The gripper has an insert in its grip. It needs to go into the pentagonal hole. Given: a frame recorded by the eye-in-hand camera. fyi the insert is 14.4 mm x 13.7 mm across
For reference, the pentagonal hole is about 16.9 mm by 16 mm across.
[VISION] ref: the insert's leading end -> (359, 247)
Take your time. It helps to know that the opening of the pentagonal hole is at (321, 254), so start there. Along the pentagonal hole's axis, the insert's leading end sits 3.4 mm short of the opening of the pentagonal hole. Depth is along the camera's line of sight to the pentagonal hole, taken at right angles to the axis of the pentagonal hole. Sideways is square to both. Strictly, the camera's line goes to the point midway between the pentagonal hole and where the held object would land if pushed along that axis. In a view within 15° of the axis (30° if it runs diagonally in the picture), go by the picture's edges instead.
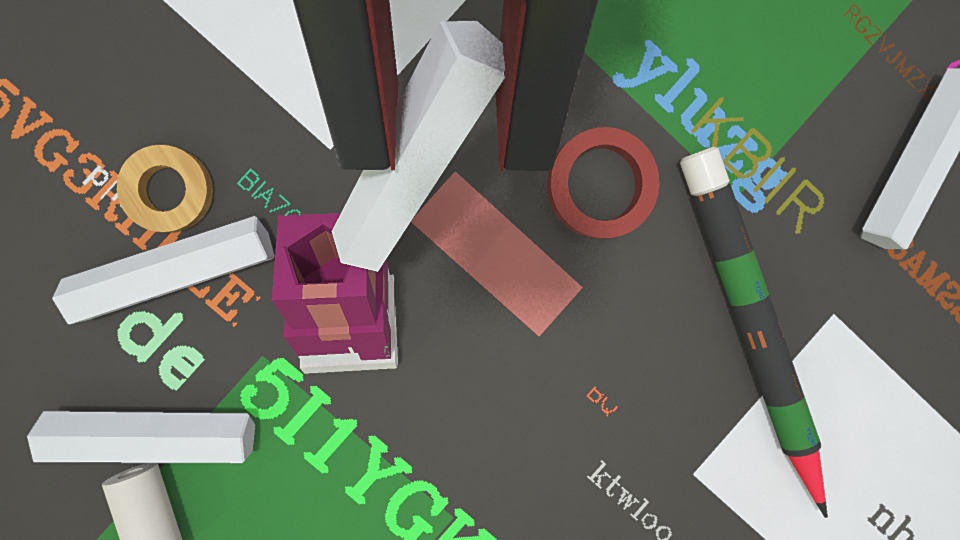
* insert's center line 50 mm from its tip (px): (452, 90)
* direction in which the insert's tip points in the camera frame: [-0.47, 0.55, 0.69]
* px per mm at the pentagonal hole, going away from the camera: 3.6
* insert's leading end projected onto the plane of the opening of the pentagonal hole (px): (361, 254)
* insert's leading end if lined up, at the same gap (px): (318, 248)
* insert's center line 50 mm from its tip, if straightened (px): (319, 108)
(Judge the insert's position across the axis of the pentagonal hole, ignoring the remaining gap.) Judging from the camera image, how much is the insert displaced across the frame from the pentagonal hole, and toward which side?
9.1 mm toward the right
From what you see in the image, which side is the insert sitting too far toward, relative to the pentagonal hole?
The right
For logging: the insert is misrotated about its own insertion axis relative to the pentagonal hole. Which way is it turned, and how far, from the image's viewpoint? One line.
clockwise 3 degrees
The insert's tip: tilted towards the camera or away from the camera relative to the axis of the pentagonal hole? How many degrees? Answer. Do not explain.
towards, 1°
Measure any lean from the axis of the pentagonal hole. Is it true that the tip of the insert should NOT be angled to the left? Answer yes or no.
yes
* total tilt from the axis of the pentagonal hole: 29°
